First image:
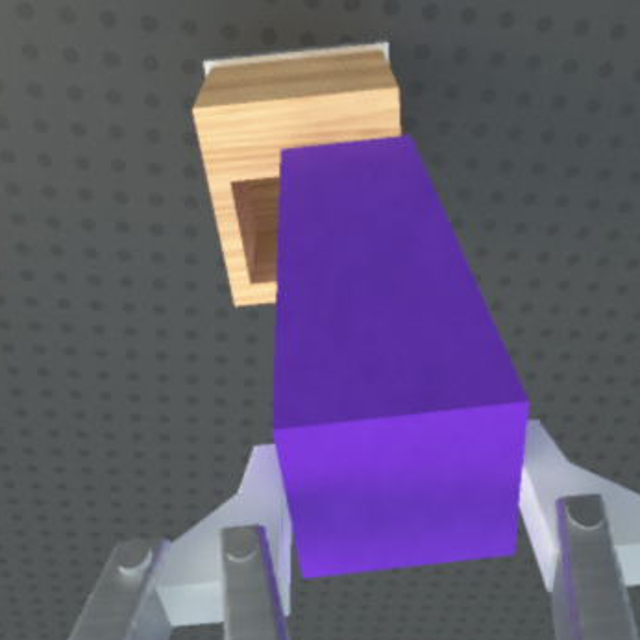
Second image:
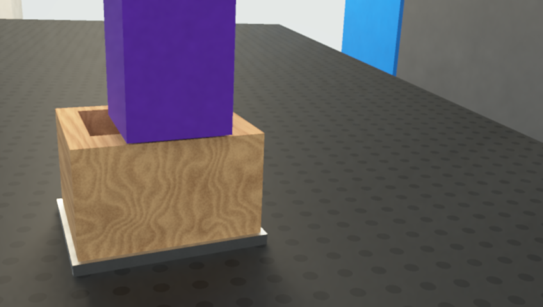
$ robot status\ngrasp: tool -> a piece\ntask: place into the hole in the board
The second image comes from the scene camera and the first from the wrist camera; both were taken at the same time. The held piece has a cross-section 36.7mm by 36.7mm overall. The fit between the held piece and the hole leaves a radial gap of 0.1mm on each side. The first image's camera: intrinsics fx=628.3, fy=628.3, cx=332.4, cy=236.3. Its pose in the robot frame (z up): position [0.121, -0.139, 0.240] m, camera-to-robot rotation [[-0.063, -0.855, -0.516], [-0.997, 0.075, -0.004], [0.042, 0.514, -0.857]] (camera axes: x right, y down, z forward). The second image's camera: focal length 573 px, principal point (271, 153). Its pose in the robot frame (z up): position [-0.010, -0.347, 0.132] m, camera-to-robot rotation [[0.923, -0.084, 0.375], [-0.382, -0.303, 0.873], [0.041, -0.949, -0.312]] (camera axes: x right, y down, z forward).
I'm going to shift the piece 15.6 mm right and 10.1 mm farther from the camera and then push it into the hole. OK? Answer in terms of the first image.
No. That move goes the wrong way. Move the piece 15.6 mm left and 10.1 mm farther from the camera. Then push it straight in.
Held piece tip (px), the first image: (350, 199)
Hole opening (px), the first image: (300, 229)
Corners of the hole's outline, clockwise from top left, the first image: (229, 181), (355, 168), (364, 272), (250, 284)
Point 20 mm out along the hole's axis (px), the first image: (300, 265)
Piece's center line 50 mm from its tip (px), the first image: (368, 300)
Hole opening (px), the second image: (133, 119)
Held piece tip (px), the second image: (167, 124)
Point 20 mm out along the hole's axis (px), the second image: (131, 67)
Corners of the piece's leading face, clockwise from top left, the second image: (108, 114), (200, 108), (232, 134), (126, 143)
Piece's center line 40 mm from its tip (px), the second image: (166, 12)
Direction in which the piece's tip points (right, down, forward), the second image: [-0.05, 0.94, 0.33]
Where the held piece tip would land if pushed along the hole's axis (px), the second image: (167, 128)
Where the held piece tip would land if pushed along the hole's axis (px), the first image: (349, 197)

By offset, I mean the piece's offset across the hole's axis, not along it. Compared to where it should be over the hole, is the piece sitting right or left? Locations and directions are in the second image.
right

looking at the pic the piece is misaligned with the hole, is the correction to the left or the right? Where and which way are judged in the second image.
to the left
